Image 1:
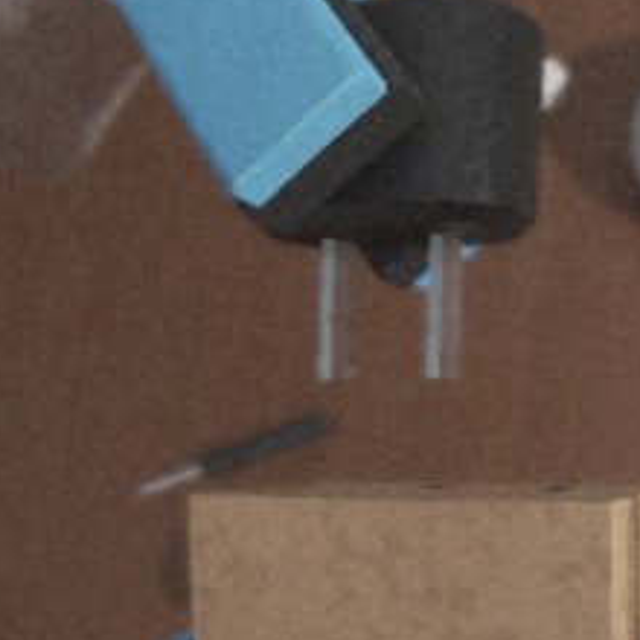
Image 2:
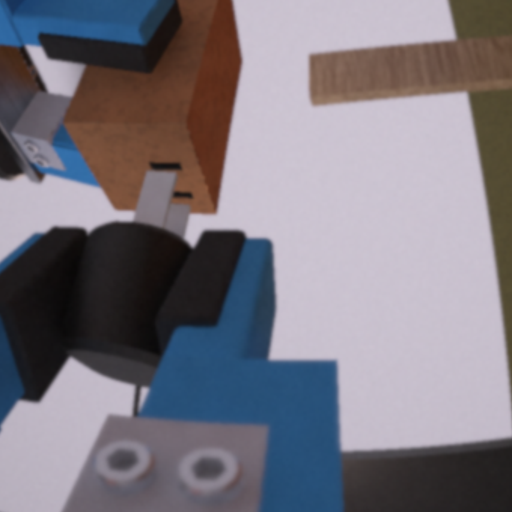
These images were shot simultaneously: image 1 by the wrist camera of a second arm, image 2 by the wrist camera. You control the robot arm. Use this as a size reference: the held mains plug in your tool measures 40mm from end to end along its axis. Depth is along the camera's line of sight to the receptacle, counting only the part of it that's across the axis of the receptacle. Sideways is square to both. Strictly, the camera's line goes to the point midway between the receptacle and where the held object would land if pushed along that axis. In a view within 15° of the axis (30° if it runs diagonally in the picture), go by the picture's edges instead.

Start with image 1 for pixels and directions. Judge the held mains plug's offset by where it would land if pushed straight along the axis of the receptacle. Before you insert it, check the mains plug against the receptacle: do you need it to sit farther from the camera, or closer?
Closer
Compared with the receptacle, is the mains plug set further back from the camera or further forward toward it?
Further back
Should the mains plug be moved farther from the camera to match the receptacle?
No
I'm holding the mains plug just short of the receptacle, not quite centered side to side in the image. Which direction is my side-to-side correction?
Rightward.
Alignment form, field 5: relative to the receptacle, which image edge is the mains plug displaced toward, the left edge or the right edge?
Left edge
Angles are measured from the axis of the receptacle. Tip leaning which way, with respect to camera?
Away from the camera.
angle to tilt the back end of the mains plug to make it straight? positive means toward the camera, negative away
-2.5°
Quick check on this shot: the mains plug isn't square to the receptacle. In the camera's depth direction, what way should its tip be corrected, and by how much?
Toward the camera, 2.5°
